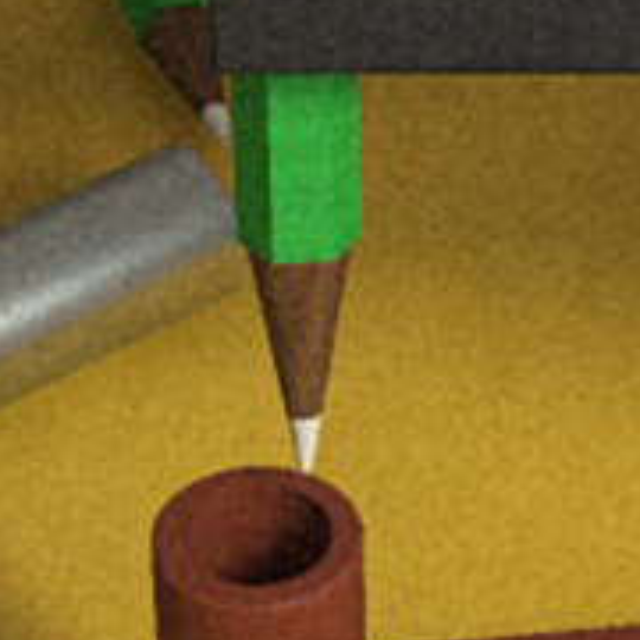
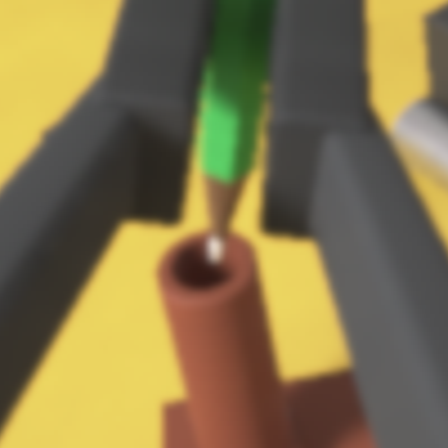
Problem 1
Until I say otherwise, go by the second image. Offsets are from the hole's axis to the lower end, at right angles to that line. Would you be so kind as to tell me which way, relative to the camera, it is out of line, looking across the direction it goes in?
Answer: Toward the camera
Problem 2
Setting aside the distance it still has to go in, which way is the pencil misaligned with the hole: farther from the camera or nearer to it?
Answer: Nearer
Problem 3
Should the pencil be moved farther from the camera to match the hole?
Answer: Yes
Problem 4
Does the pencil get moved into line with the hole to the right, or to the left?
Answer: left
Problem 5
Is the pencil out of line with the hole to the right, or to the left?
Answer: right
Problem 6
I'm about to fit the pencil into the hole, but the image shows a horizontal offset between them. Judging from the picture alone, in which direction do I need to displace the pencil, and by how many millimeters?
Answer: Left, 1.5 mm.
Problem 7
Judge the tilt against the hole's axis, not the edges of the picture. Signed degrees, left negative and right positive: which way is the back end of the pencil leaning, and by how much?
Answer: +14°
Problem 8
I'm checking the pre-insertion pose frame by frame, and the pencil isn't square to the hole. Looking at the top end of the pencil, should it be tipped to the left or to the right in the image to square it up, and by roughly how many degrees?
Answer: To the left, about 14°
